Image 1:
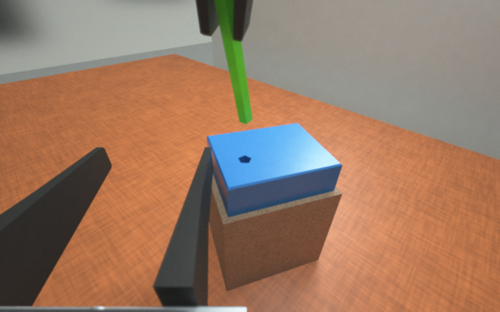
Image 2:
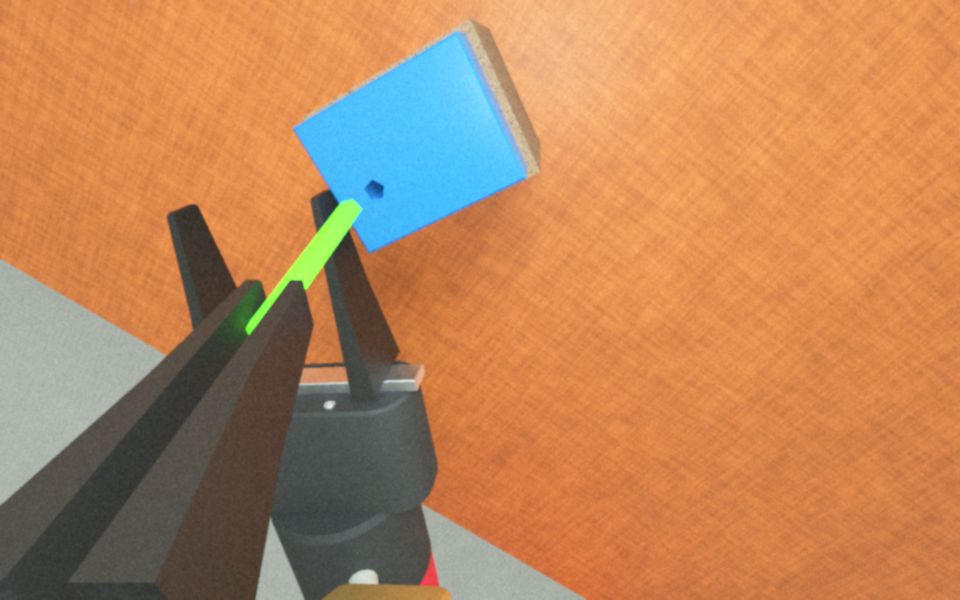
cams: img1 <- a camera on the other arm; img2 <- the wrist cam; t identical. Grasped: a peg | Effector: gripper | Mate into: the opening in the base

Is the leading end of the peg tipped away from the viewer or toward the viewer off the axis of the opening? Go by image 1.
away
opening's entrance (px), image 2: [374, 190]
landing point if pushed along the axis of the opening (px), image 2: [374, 189]
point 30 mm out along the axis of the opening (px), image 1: [245, 114]
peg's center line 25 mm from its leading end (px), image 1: [238, 79]
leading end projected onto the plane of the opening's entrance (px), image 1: [244, 159]
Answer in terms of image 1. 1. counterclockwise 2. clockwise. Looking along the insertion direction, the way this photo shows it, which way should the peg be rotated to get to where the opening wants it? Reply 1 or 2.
1
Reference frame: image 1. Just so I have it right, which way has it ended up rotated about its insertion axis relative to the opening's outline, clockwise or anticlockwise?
Clockwise
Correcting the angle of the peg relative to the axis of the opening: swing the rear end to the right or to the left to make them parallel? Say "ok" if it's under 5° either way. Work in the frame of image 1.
right
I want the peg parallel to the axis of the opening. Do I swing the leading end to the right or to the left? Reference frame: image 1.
left
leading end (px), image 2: [351, 208]
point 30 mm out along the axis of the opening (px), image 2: [348, 211]
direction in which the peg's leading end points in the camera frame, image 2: [0.20, -0.66, 0.72]
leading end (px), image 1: [245, 119]
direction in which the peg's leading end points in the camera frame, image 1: [0.11, 0.61, 0.78]
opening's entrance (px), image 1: [244, 159]
